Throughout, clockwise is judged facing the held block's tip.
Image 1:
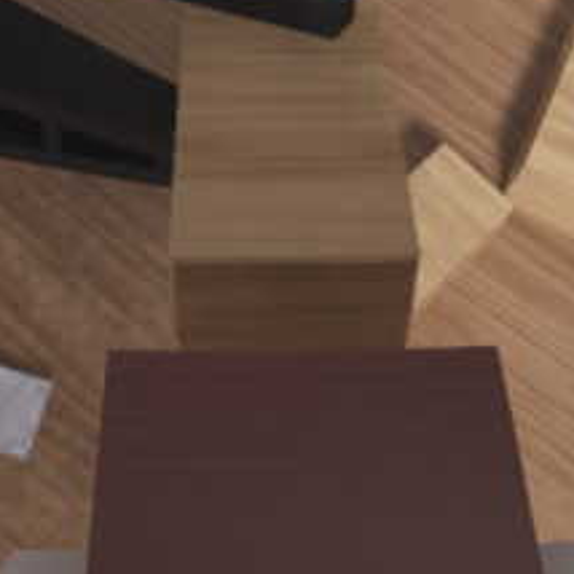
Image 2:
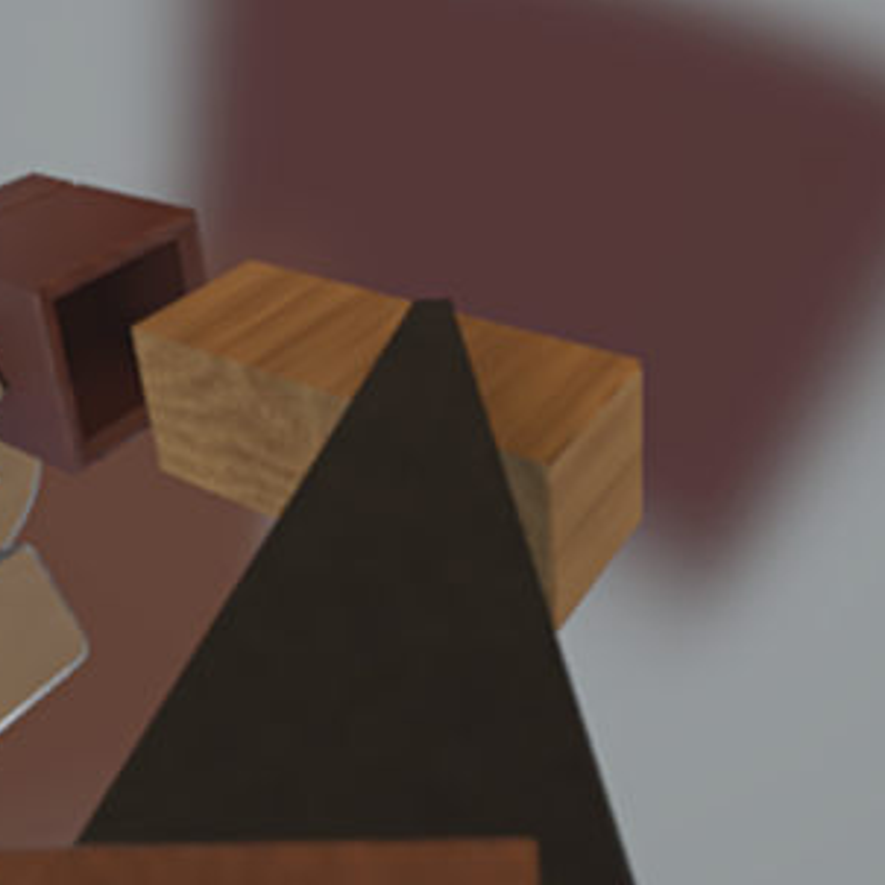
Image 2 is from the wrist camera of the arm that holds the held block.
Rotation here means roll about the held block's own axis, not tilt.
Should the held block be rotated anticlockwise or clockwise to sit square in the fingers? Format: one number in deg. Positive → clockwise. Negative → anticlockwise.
0
